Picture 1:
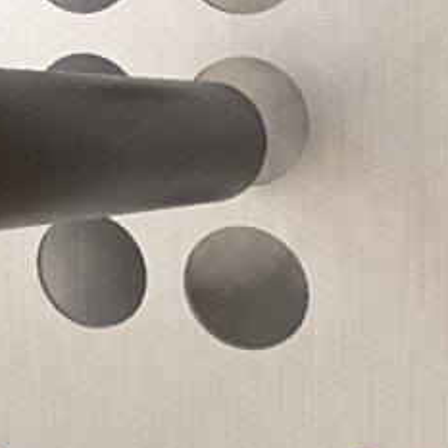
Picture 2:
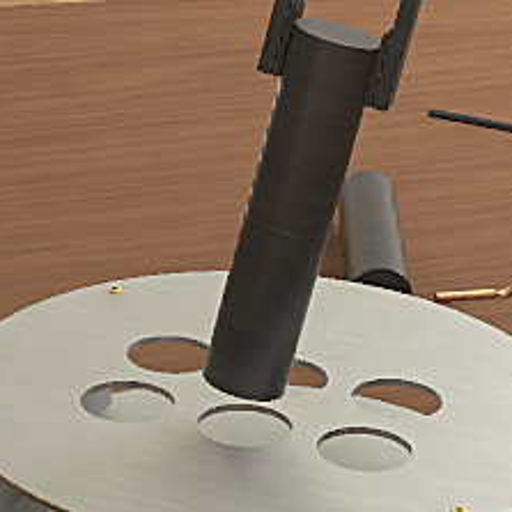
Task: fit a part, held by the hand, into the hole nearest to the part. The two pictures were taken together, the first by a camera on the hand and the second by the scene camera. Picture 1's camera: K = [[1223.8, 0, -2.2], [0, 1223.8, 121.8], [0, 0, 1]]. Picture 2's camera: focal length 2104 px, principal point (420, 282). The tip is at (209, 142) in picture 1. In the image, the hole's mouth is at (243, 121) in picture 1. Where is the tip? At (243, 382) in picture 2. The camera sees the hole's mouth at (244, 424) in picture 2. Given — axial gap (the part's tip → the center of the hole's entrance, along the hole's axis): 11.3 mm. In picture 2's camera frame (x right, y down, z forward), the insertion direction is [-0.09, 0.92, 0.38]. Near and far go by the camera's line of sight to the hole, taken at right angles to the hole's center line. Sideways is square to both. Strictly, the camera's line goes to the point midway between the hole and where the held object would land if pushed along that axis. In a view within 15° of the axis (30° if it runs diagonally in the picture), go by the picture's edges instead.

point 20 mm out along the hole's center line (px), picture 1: (210, 140)
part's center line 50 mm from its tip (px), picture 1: (78, 146)
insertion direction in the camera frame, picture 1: [0.48, -0.17, 0.86]
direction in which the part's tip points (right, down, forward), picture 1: [0.56, 0.00, 0.83]
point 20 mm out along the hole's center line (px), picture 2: (249, 359)
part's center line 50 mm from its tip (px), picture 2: (288, 216)
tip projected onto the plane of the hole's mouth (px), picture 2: (241, 418)
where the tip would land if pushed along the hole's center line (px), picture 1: (228, 131)
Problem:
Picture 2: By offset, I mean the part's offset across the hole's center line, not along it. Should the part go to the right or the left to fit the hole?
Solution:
It should go to the right.
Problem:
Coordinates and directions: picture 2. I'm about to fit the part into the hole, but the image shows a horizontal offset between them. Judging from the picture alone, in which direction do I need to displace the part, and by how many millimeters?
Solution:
Right, 1.2 mm.
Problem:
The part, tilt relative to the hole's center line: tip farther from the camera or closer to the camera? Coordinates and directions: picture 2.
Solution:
closer
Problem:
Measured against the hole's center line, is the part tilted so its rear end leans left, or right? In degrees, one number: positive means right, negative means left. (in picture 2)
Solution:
11
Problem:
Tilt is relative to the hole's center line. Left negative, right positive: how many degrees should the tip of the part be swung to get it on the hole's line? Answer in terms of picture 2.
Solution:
11°
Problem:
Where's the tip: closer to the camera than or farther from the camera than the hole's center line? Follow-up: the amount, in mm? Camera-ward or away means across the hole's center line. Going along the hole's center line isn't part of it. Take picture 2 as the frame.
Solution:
farther, 3.7 mm
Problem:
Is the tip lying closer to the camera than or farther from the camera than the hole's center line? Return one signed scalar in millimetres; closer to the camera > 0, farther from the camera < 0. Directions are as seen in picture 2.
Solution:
-3.7
